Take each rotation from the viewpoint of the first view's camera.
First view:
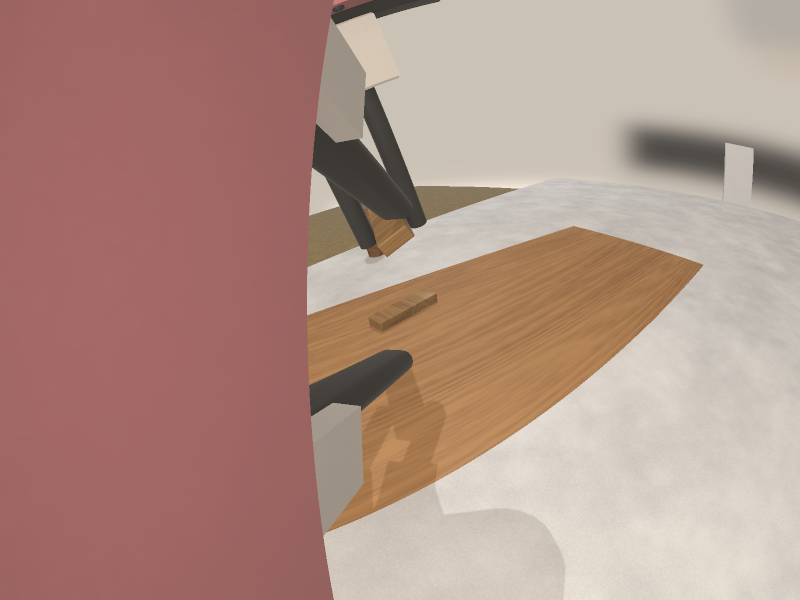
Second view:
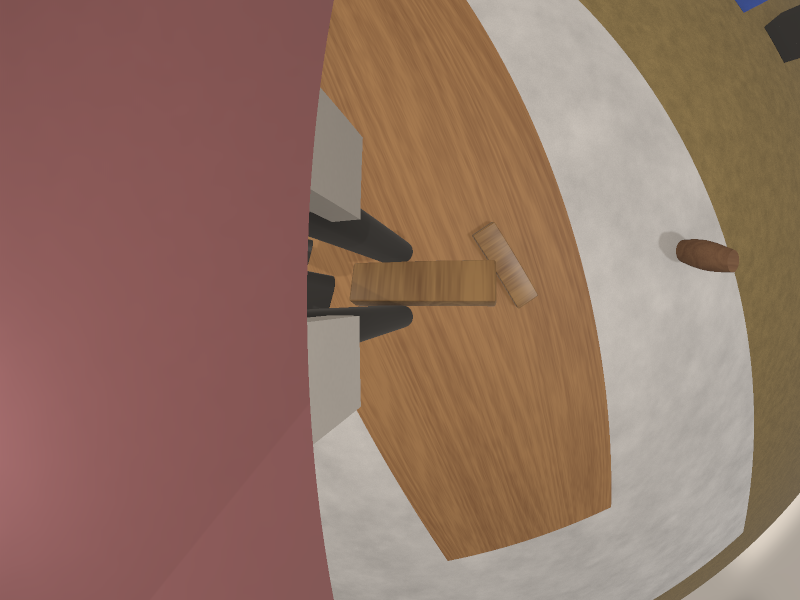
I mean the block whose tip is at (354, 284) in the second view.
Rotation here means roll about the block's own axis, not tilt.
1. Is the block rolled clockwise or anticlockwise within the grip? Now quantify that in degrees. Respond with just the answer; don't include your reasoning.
17° anticlockwise

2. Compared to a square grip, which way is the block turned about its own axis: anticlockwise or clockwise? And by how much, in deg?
17° anticlockwise
